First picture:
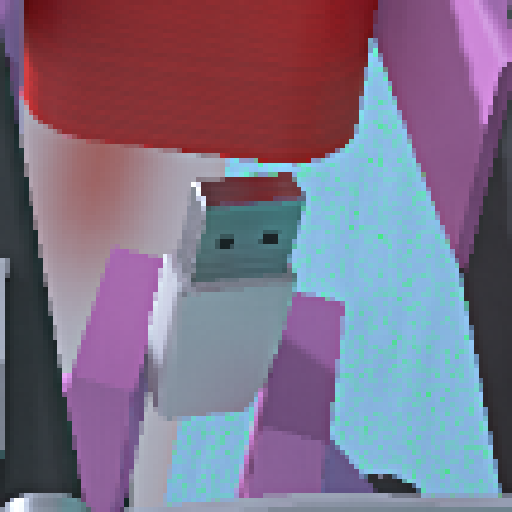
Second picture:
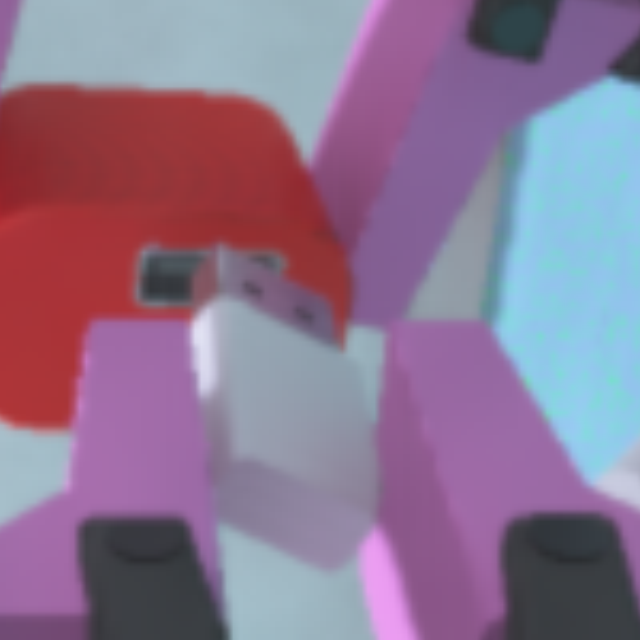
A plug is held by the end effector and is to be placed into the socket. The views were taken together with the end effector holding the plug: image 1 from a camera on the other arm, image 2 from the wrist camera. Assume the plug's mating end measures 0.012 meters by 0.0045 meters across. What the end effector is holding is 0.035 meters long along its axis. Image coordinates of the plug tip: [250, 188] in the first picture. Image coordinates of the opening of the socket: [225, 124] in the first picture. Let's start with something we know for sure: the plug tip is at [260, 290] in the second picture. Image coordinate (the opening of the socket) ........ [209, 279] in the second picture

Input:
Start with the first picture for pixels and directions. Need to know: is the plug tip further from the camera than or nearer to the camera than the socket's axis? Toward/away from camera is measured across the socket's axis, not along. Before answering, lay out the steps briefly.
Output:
The first picture: tip at [250, 188], socket at [225, 124]
The second picture: tip at [260, 290], socket at [209, 279]
Let g be the gap along the axis, d the offset away from the first picture's camera, and s the offset to the right in the first picture
s ≈ 3.5 mm
In the first picture it looks 6.7 mm out along the axis: 0.8 g - 0.6 d + 0.01 s = 6.7
In the second picture it looks 2.3 mm out along the axis: 0.47 g + 0.82 d + 0.32 s = 2.3
Solving: g = 6.6 mm, d = -2.3 mm
=> nearer
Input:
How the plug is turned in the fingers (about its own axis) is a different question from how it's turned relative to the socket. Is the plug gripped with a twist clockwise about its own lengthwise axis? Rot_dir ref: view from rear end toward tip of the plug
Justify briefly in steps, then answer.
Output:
Across its tip, its midline runs from [198, 193] to [300, 184]
Square in the fingers, that would run from [196, 175] to [304, 202]
So it's rolled about 29° clockwise
=> yes
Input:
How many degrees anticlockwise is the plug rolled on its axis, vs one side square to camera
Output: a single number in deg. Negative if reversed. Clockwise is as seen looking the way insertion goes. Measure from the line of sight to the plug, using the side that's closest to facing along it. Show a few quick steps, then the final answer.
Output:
Across its tip, its midline runs from [198, 193] to [300, 184]
Square to the camera, that would run from [197, 174] to [304, 203]
So it's rolled about 30° clockwise
=> -30
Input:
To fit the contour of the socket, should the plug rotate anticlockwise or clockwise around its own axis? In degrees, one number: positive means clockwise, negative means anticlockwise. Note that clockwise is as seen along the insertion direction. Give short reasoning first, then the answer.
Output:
Across its tip, its midline runs from [198, 193] to [300, 184]
Matched to the socket, that would run from [196, 178] to [304, 199]
So it's rolled about 24° clockwise
=> -24
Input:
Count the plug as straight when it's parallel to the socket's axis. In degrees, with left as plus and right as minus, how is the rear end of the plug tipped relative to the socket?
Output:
+5°
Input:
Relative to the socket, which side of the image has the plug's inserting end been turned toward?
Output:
Right
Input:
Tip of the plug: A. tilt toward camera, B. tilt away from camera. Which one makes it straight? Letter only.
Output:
B
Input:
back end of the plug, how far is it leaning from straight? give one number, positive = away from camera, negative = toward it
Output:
+2°
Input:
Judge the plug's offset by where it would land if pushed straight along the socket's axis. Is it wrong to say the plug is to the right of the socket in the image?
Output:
No
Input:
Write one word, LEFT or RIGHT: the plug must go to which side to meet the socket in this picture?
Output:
LEFT
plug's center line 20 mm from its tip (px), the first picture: [219, 314]
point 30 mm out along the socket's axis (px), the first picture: [204, 323]
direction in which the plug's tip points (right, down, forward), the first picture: [0.09, -0.83, -0.56]
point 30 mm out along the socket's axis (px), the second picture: [260, 452]
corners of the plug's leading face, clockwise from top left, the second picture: [216, 241], [331, 300], [303, 338], [189, 281]
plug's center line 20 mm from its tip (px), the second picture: [276, 410]
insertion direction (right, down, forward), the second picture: [-0.04, -0.56, 0.83]
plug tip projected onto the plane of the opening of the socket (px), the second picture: [249, 257]
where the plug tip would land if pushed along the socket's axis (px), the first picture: [255, 141]
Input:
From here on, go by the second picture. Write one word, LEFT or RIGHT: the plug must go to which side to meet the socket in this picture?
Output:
LEFT
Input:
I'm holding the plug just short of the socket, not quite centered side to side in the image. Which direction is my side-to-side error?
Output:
Rightward.
